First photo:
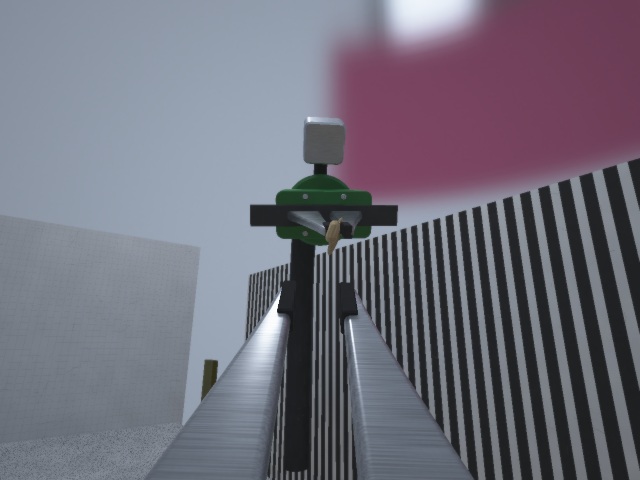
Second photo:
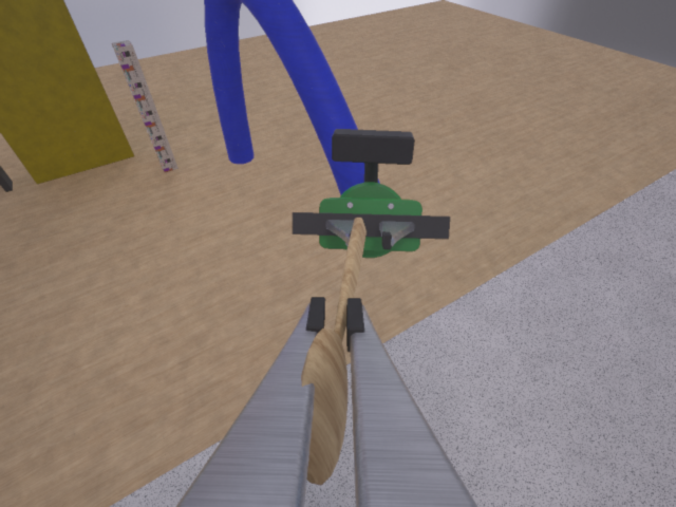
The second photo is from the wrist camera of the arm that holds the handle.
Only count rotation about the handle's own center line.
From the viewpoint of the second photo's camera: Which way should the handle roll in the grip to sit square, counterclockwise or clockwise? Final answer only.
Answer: clockwise
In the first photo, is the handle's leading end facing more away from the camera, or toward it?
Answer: toward
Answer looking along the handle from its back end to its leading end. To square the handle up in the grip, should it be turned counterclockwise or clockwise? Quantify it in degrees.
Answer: clockwise, 19.8°
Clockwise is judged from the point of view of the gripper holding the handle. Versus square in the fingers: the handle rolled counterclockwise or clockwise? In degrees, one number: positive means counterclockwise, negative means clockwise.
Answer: 19.8
